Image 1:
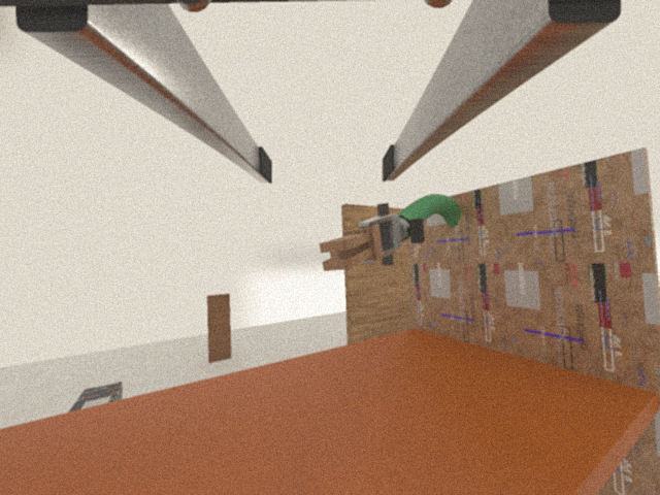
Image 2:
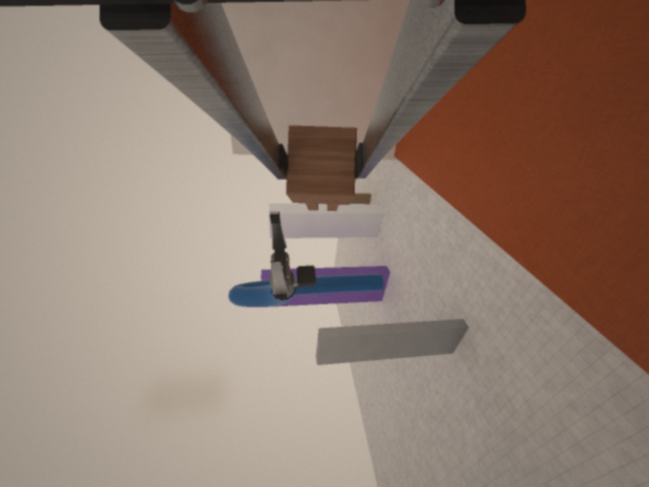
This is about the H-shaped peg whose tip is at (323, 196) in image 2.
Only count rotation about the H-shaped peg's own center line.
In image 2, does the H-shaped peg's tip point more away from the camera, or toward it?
Away
